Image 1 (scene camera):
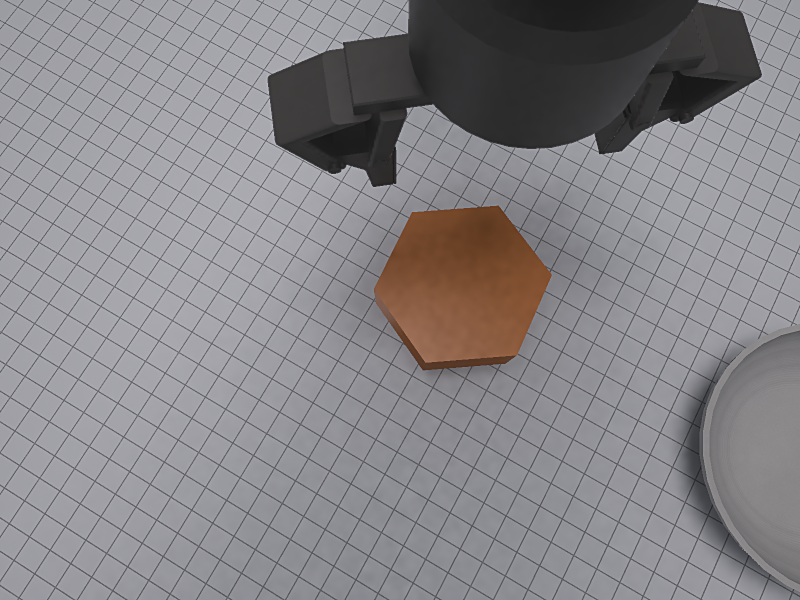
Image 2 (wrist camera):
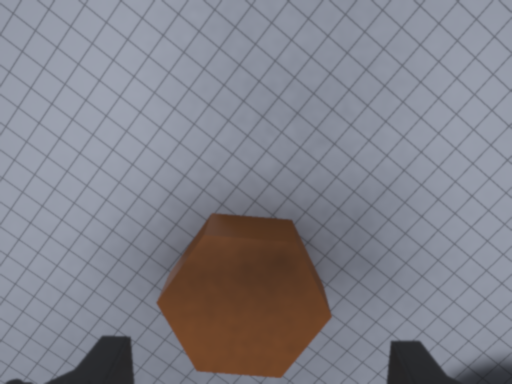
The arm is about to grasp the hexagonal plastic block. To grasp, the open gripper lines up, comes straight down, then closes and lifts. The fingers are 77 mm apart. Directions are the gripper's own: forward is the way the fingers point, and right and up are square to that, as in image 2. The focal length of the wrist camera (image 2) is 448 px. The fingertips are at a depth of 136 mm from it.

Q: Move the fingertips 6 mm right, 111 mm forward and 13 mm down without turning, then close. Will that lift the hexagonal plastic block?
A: No

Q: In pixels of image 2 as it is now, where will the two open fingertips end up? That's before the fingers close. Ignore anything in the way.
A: (202, 256) and (342, 258)

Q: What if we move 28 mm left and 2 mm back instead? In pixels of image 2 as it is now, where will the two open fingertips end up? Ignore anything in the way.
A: (38, 369) and (296, 373)

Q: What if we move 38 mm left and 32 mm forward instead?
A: (56, 308) and (262, 311)

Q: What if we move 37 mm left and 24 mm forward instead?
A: (47, 320) and (263, 323)

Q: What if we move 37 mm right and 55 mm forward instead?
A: (257, 281) and (441, 284)

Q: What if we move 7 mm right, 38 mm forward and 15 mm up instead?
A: (177, 266) and (383, 269)

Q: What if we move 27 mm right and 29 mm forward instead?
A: (228, 316) and (440, 319)
